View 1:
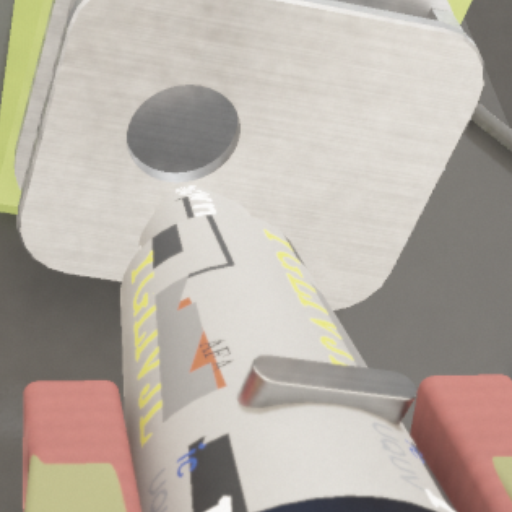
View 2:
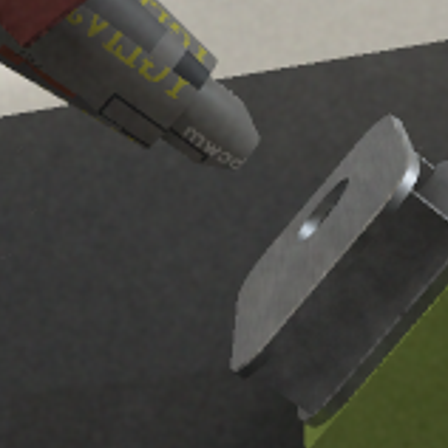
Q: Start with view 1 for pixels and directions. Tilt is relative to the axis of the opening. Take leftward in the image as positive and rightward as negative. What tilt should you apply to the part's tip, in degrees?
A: -2°
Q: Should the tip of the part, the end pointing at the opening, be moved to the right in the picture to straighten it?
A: Yes
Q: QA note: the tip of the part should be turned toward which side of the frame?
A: Right
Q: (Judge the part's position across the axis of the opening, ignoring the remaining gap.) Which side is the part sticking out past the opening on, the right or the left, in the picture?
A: left
